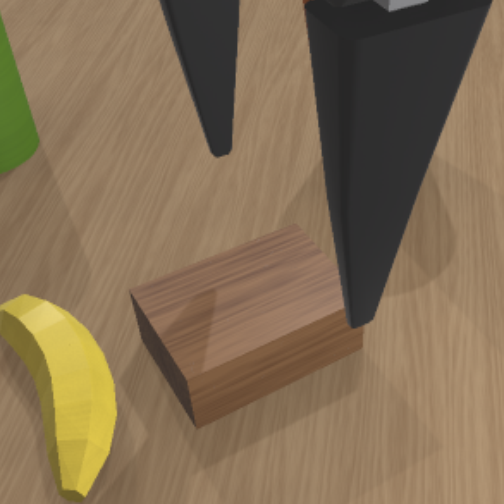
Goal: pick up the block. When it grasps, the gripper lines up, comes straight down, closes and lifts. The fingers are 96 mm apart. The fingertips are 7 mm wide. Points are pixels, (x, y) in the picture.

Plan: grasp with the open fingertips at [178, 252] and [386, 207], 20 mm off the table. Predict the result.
The fingers miss it, and close on air.
